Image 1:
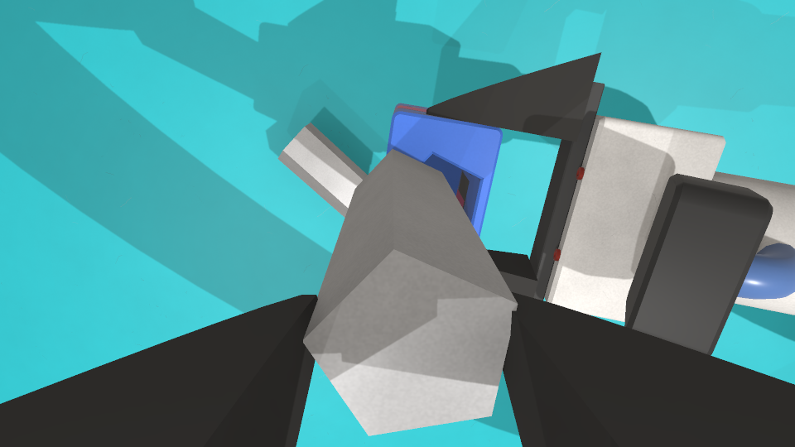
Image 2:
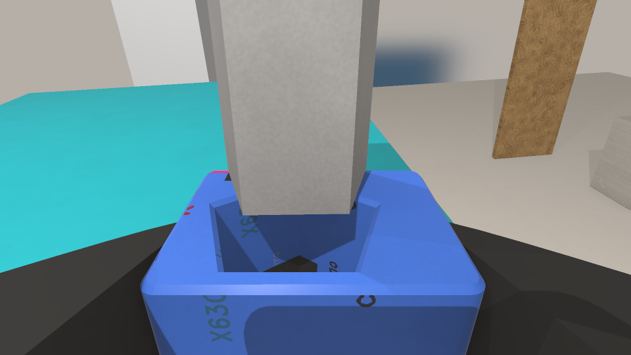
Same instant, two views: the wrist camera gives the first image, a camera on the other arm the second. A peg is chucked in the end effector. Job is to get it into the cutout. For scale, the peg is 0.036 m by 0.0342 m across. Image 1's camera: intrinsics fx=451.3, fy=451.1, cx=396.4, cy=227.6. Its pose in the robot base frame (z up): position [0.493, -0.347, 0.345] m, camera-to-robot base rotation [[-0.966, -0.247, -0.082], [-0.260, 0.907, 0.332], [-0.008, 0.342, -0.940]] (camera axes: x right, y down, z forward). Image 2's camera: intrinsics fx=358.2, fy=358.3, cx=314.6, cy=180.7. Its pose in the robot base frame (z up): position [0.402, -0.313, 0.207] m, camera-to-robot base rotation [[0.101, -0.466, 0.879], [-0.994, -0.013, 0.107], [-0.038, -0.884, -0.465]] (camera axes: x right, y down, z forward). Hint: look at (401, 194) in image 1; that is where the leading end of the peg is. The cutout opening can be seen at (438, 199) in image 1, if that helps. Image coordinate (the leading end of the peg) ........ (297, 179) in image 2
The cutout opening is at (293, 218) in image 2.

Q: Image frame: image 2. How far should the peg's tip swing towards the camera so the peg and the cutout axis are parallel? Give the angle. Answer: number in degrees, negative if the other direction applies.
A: 1.3
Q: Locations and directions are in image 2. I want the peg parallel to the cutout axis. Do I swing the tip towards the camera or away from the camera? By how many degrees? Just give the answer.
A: Towards, 1.3 degrees
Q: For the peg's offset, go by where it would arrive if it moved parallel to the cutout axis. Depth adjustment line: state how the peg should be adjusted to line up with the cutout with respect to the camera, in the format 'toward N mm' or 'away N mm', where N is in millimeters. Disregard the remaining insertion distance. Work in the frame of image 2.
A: toward 15.8 mm
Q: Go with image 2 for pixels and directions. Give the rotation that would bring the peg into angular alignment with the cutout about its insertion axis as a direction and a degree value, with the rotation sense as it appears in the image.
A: clockwise 1.7 deg
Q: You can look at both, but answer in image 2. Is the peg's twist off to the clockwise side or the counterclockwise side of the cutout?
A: counterclockwise
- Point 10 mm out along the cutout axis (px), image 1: (440, 206)
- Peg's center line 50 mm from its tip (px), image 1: (404, 232)
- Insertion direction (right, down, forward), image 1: [0.01, -0.30, 0.95]
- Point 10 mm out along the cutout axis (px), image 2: (292, 175)
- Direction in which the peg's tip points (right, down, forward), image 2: [-0.01, 0.88, 0.48]
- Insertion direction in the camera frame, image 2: [0.00, 0.89, 0.46]
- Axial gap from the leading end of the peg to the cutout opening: 0.9 mm
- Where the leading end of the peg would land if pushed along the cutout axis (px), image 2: (297, 183)
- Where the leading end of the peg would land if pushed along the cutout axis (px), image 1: (401, 193)
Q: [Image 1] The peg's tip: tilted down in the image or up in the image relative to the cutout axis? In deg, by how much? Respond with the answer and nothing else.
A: Up, 0.1 degrees
